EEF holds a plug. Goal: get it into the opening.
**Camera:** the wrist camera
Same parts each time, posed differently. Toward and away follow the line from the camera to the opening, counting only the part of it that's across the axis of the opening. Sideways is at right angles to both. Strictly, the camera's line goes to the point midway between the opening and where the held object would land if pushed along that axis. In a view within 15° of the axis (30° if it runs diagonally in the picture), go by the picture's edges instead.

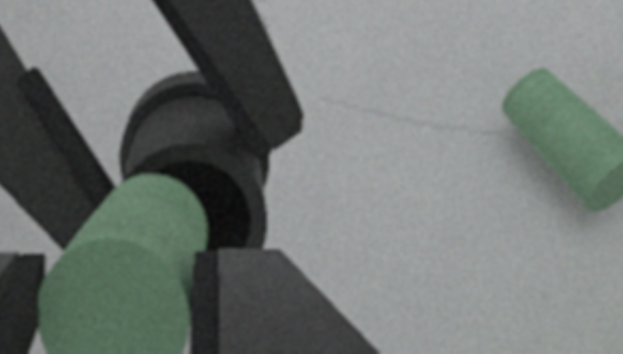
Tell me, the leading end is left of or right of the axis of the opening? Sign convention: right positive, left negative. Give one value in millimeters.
-4
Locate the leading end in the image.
(152, 229)
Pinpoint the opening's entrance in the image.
(190, 220)
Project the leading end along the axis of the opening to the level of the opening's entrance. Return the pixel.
(154, 219)

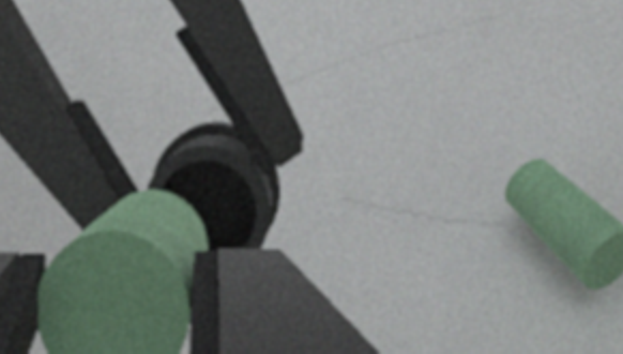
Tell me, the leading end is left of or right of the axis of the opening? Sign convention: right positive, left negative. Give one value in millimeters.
-4
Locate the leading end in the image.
(152, 246)
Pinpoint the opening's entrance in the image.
(206, 211)
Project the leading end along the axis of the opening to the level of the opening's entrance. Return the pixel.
(175, 211)

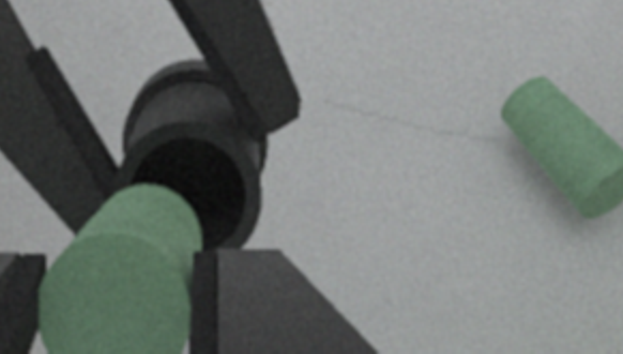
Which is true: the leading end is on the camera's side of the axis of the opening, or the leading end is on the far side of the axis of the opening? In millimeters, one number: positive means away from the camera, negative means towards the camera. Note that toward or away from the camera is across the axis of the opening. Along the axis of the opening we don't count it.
+3
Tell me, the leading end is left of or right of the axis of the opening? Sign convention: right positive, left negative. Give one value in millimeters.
-3
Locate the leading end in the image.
(146, 240)
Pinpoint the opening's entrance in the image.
(187, 196)
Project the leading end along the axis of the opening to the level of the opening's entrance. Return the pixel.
(152, 218)

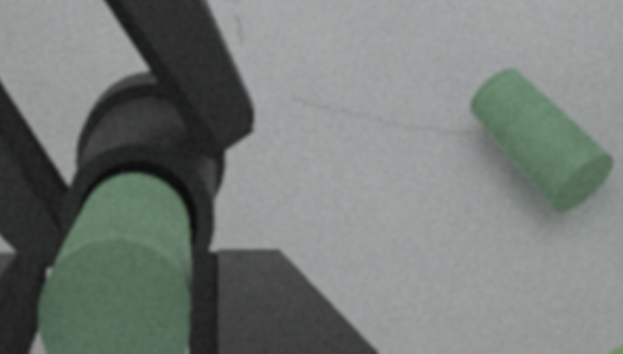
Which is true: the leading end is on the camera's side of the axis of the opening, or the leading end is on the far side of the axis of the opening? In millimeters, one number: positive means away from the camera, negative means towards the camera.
0
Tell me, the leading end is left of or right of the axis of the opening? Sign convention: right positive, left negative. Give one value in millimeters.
0
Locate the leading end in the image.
(134, 228)
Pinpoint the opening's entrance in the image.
(137, 221)
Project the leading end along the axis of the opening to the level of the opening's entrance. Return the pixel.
(136, 219)

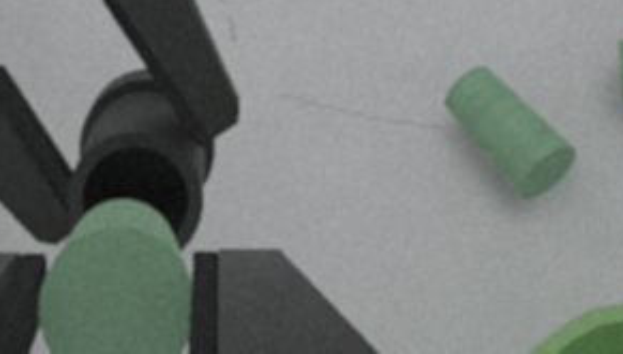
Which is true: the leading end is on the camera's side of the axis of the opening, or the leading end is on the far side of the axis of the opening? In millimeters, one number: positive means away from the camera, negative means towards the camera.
0
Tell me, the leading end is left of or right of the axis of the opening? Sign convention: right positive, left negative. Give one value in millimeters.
0
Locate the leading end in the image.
(122, 256)
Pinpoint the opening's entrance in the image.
(135, 200)
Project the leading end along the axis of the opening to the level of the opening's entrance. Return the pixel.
(135, 200)

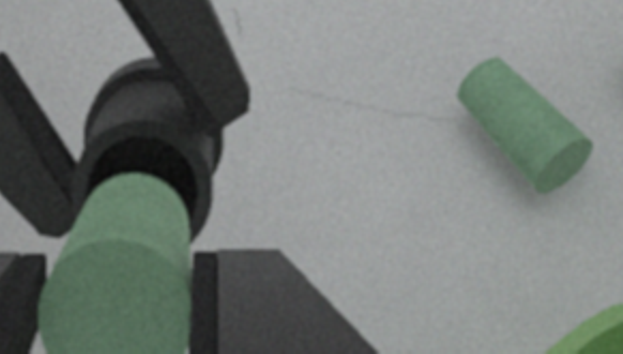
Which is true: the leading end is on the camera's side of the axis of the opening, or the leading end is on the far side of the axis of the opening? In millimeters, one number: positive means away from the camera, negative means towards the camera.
0
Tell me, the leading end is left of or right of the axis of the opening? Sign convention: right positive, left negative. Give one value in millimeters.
0
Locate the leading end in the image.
(134, 228)
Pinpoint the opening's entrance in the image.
(142, 191)
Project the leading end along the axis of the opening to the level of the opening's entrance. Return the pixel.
(142, 191)

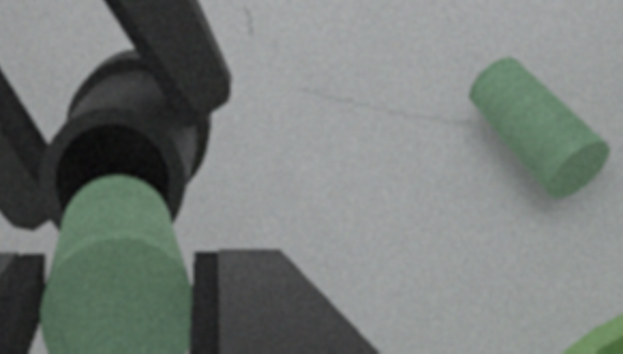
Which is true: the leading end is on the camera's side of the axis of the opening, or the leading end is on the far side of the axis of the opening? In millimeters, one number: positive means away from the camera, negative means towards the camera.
+2
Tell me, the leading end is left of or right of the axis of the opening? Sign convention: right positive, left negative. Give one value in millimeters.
+3
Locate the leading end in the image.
(116, 231)
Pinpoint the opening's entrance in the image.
(112, 181)
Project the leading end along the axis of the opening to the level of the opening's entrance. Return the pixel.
(126, 207)

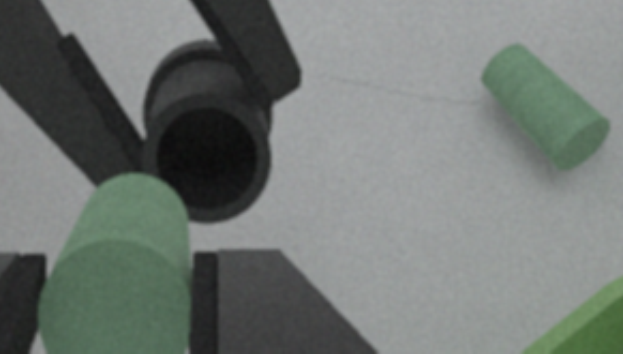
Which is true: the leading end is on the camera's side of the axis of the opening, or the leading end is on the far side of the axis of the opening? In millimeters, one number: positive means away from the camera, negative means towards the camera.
+1
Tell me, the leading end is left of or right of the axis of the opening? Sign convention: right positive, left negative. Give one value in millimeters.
-7
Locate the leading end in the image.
(134, 228)
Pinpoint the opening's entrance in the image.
(206, 158)
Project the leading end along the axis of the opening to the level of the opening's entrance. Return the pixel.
(148, 162)
